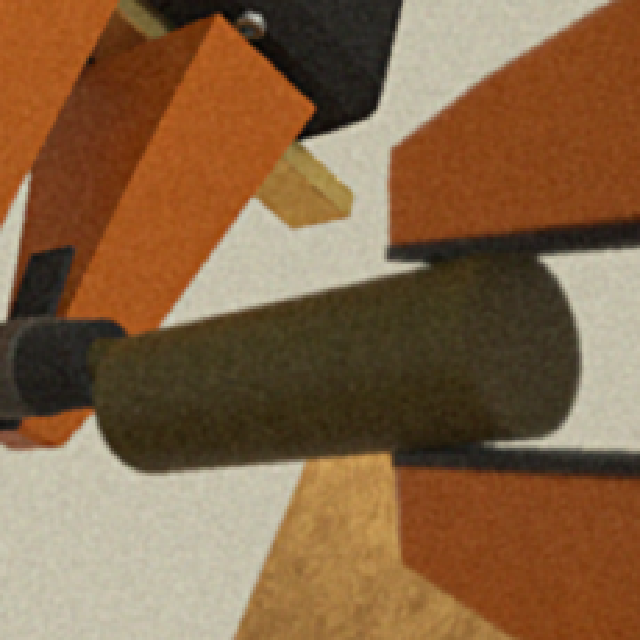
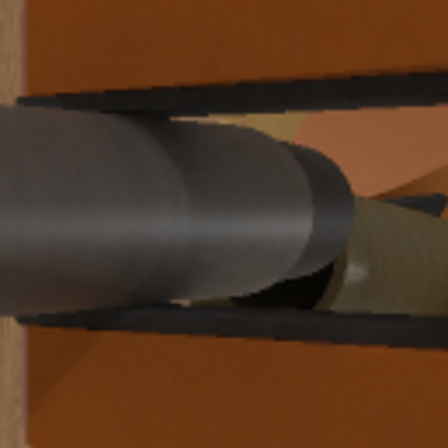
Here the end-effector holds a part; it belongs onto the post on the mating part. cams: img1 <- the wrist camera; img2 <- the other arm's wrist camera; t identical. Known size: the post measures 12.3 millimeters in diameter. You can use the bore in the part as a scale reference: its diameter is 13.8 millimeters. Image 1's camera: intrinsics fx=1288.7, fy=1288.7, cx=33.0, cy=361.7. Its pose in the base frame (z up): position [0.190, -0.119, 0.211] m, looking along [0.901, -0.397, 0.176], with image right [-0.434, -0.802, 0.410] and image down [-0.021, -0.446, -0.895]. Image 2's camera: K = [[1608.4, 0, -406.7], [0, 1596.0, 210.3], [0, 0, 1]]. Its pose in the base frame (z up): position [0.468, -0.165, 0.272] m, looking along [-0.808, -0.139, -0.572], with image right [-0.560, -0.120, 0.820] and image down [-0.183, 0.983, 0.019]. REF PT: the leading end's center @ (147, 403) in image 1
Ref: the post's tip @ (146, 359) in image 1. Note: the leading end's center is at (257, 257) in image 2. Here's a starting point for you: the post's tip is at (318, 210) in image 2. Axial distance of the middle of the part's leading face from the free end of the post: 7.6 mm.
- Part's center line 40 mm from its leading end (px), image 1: (446, 355)
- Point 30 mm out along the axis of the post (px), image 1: (353, 343)
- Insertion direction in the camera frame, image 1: [-0.64, 0.05, 0.77]
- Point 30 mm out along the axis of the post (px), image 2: (437, 210)
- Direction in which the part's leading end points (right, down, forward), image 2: [-0.73, -0.10, -0.68]
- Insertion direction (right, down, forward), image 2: [-0.71, 0.00, -0.71]
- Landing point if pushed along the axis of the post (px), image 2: (222, 259)
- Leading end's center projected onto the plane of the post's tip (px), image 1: (101, 405)
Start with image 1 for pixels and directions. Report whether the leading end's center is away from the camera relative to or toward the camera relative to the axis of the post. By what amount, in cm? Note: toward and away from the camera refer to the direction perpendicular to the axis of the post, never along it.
Toward, 0.78 cm
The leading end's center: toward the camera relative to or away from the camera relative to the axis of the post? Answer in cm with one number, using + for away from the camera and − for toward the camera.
-0.78
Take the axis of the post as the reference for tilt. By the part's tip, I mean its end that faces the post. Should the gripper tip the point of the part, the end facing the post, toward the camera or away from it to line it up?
Toward the camera
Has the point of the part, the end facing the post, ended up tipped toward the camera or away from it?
Away from it
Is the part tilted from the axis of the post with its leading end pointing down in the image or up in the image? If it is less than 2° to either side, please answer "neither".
Down
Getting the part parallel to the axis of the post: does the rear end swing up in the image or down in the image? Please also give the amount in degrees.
Down, 5°
